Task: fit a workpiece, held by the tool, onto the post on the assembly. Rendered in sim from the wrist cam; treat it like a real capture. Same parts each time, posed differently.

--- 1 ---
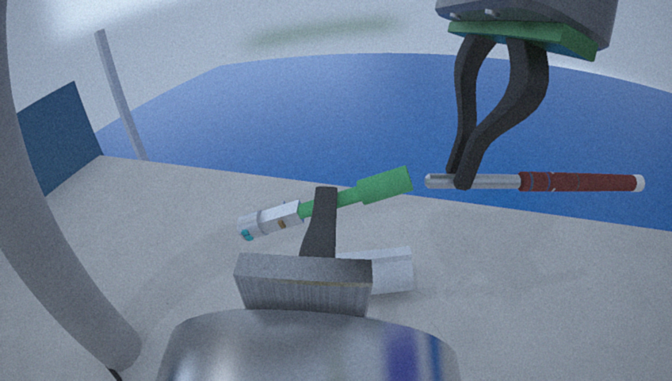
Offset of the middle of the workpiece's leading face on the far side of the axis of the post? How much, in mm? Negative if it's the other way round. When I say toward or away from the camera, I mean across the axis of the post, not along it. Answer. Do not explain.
0.5
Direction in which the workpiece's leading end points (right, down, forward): [0.92, -0.29, -0.27]
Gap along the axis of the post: 6.5 mm

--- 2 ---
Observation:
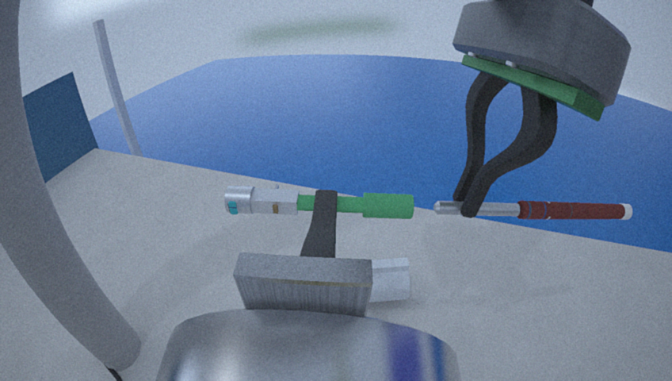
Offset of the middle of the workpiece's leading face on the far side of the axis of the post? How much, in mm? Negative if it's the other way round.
0.0
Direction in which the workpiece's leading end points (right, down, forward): [1.00, 0.04, -0.01]
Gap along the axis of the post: 11.0 mm
